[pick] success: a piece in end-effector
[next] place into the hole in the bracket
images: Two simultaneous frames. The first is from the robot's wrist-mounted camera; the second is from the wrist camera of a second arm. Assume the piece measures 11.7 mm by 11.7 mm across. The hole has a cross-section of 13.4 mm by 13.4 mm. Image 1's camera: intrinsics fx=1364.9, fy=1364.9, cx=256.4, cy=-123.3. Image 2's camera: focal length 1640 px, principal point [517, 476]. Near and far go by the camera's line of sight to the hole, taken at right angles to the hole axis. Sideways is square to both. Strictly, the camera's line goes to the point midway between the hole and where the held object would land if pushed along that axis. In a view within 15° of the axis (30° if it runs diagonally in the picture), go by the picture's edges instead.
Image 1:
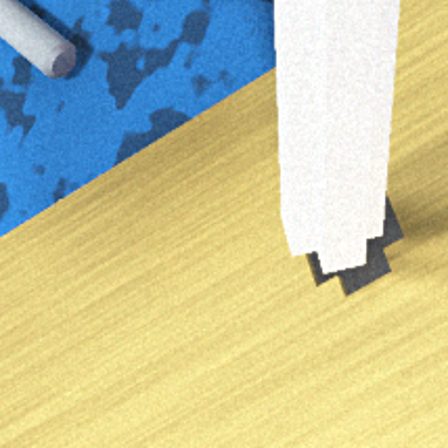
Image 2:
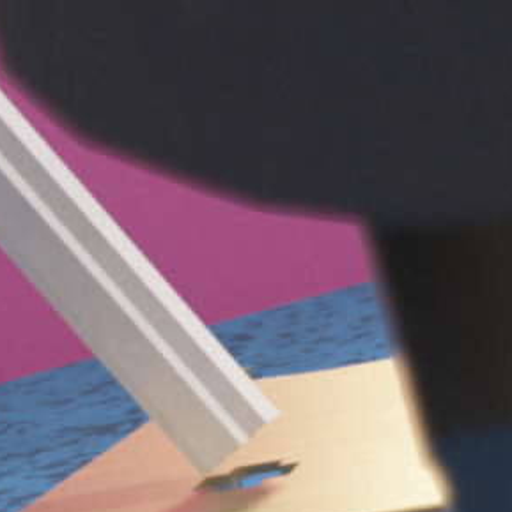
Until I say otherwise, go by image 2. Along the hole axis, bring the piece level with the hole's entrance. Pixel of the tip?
[249, 476]
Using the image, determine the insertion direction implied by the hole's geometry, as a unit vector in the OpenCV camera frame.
[0.19, 0.95, 0.24]
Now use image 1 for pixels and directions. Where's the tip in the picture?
[331, 227]
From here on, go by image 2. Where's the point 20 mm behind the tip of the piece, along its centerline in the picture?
[138, 327]
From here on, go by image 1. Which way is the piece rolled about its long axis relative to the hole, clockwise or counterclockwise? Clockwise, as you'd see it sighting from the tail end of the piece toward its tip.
clockwise
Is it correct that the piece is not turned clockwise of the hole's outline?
No
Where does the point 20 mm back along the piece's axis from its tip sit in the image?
[333, 142]
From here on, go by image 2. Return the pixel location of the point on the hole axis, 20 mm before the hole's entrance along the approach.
[210, 327]
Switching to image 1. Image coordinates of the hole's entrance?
[351, 238]
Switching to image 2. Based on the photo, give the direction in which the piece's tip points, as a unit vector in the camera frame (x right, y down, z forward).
[0.64, 0.76, 0.11]
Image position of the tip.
[241, 445]
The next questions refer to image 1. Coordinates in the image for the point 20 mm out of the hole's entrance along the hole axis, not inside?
[274, 186]
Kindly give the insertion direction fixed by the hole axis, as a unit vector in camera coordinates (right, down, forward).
[0.51, 0.50, 0.71]
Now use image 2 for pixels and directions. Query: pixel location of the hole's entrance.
[246, 476]
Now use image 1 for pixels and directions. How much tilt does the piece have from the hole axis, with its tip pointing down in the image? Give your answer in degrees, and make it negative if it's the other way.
24
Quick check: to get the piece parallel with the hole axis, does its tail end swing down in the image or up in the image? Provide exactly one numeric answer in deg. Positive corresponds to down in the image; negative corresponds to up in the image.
24
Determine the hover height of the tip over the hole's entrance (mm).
4.2 mm
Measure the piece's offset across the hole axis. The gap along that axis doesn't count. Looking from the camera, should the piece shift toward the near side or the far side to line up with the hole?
Near side
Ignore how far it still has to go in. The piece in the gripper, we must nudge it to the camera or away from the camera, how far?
To the camera, 0.6 mm.
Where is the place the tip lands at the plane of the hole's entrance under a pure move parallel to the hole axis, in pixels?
[347, 237]
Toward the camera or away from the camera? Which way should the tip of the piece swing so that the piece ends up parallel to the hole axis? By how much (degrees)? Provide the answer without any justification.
toward, 18°
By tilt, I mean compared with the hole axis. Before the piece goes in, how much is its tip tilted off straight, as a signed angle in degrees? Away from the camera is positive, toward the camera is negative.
+18°
